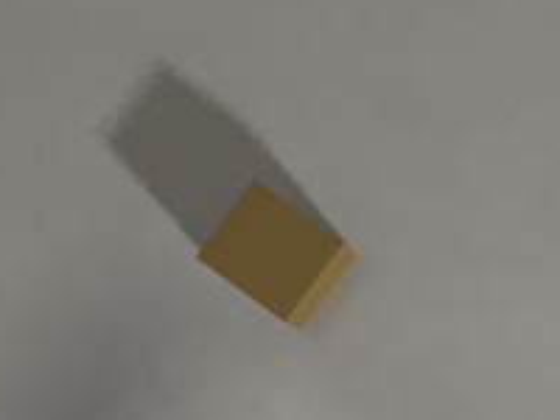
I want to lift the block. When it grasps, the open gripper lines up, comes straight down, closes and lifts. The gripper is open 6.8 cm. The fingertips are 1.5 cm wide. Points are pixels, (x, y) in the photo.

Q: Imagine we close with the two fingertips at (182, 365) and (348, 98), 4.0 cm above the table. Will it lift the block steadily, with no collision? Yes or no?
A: No
